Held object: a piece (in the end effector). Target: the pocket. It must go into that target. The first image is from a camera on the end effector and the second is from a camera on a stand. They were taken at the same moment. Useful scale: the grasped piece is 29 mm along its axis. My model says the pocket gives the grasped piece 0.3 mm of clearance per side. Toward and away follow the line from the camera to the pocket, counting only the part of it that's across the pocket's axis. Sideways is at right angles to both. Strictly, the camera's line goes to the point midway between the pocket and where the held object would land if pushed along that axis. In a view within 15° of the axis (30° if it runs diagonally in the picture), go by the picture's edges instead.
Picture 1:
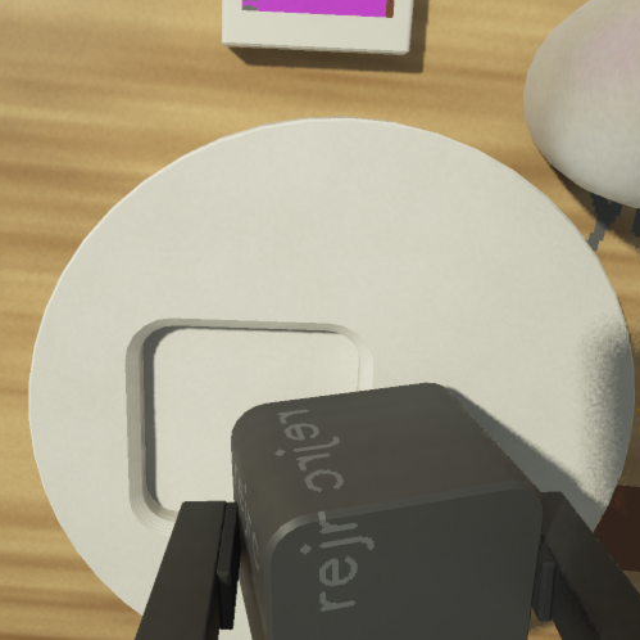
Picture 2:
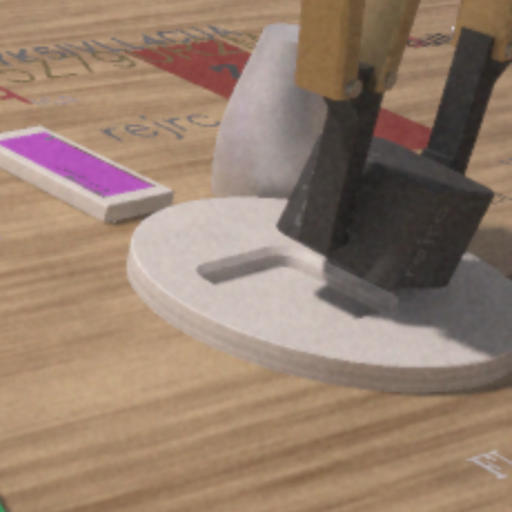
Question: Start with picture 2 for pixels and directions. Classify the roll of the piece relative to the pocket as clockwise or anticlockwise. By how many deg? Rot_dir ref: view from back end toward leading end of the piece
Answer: anticlockwise, 4°
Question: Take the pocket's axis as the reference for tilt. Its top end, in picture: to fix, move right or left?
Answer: left
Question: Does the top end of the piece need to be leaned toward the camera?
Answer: Yes
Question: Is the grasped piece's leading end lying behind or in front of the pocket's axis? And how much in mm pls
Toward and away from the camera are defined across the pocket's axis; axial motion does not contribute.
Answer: behind, 11 mm
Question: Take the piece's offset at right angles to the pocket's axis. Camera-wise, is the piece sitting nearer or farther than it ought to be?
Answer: farther
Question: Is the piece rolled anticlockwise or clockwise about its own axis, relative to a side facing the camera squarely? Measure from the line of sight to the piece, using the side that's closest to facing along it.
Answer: clockwise
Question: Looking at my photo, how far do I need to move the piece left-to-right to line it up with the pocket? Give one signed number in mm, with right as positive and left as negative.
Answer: -14 mm
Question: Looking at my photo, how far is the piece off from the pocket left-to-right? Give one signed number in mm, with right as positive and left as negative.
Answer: +14 mm
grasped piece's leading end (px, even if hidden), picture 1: (344, 489)
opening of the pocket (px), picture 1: (248, 435)
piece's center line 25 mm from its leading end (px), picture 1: (398, 598)
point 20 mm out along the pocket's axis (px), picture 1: (240, 498)
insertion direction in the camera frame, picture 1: [-0.01, -0.28, 0.96]
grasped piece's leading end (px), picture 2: (360, 257)
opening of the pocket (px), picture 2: (296, 285)
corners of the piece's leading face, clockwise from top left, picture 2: (270, 227), (339, 228), (450, 287), (383, 289)
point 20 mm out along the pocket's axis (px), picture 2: (314, 218)
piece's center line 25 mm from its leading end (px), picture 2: (401, 174)
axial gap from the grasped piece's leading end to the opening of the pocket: 8 mm
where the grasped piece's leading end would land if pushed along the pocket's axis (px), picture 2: (353, 282)
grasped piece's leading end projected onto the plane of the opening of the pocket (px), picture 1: (341, 466)
